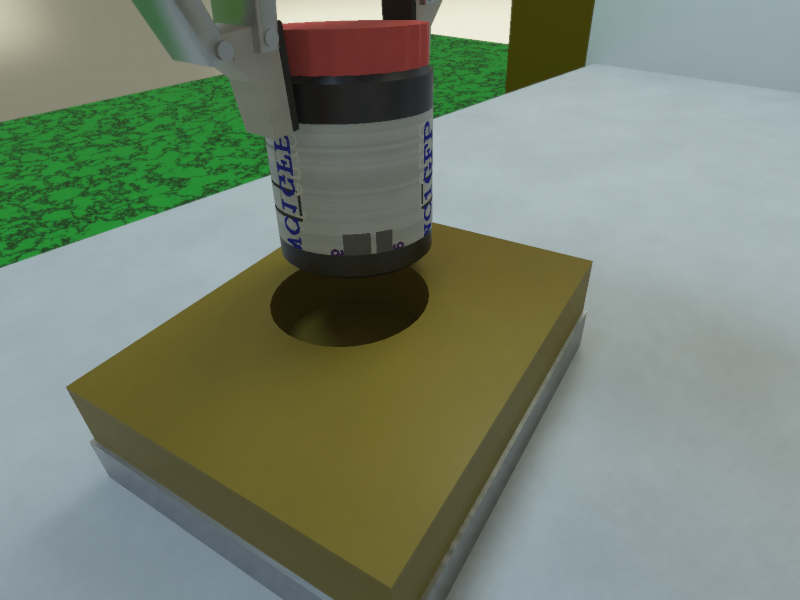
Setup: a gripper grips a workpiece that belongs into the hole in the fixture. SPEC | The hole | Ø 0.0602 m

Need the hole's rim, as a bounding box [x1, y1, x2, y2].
[270, 255, 428, 346]
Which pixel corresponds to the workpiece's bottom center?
[357, 246]
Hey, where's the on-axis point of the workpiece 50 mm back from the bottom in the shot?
[348, 114]
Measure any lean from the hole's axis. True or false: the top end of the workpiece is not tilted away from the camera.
False
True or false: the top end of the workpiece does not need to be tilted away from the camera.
True
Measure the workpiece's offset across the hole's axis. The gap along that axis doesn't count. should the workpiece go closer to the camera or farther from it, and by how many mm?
closer to the camera, 15.6 mm
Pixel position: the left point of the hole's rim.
[270, 304]
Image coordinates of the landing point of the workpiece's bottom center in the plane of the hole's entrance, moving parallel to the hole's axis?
[360, 272]
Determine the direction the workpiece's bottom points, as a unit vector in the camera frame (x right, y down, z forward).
[0.02, 0.87, 0.50]
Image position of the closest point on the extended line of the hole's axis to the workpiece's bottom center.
[346, 269]
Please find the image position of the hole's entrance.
[349, 295]
